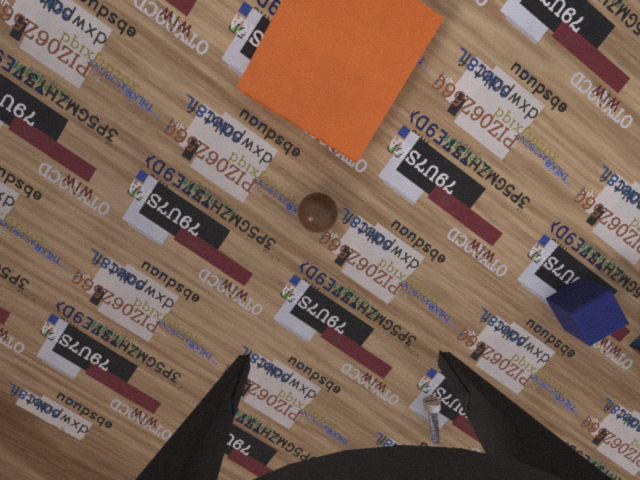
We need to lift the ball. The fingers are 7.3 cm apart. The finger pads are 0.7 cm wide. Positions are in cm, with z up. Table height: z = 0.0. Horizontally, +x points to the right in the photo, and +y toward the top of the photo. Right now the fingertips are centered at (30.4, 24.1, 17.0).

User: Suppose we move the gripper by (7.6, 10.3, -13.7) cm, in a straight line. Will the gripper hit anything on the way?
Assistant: No.

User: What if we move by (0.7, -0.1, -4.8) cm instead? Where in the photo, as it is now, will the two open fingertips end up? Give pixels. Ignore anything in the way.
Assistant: (279, 314) and (420, 312)

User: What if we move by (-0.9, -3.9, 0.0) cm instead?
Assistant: (232, 448) and (411, 445)
